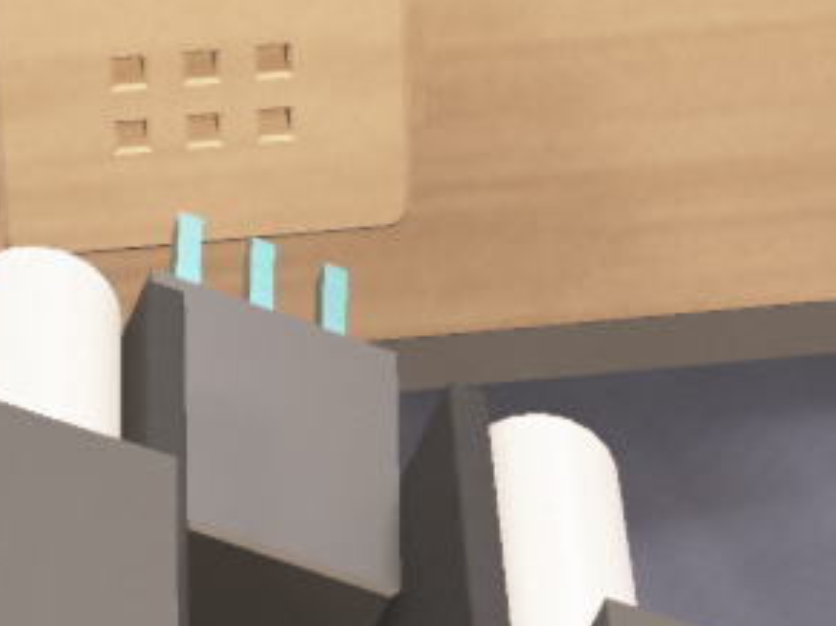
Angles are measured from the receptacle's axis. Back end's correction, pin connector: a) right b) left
a
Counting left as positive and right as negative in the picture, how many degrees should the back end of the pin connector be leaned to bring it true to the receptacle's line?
-7°
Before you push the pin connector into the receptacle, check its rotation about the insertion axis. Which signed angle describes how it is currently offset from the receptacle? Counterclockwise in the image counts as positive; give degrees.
-24°
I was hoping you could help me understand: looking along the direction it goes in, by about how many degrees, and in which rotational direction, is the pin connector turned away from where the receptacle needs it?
24° clockwise
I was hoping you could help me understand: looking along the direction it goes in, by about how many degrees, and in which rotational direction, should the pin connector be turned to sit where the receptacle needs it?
24° counterclockwise
